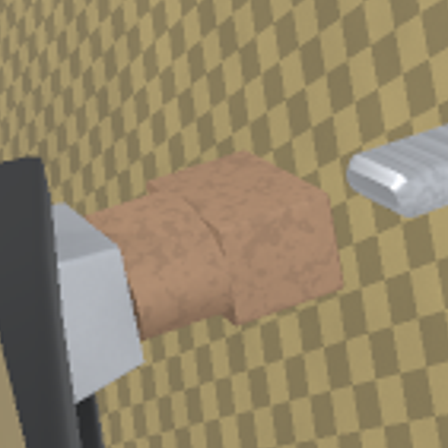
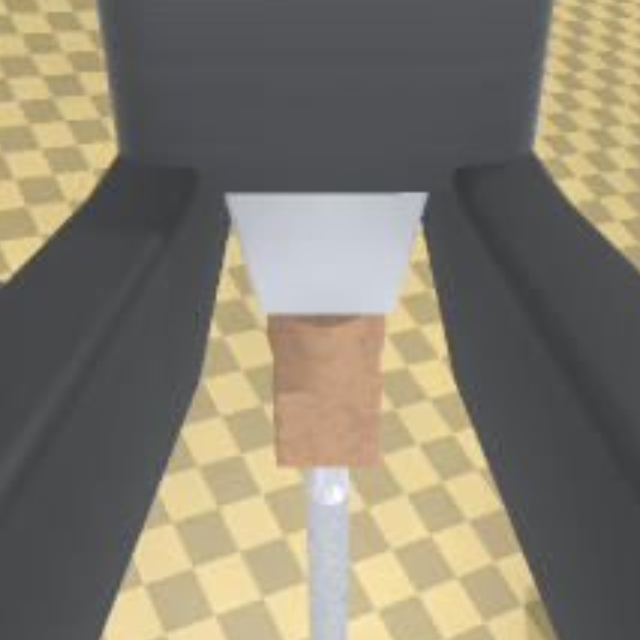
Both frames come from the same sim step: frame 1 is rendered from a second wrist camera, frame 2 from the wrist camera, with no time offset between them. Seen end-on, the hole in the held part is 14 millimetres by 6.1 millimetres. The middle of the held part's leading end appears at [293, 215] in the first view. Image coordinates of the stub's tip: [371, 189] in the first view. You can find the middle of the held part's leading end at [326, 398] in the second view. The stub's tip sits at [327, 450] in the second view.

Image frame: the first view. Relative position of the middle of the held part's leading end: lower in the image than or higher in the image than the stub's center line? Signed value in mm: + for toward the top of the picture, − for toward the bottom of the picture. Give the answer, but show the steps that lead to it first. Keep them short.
Leading end at [293, 215], stub at [371, 189]
Gap along the axis ≈ 9.5 mm
Pushed straight on, it lands at [371, 189]
Its miss has a component of 0.0 px toward the bottom of the picture
Scale that way ≈ 9.37 px/mm
Offset = 0.0 / 9.37 = 0.0 mm
Answer: 0.0
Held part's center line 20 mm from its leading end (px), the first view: [121, 273]
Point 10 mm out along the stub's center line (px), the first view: [289, 217]
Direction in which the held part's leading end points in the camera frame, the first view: [0.93, -0.28, 0.23]
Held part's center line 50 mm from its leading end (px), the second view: [324, 13]
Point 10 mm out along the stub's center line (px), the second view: [326, 395]
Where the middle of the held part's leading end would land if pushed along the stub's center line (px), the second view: [327, 450]
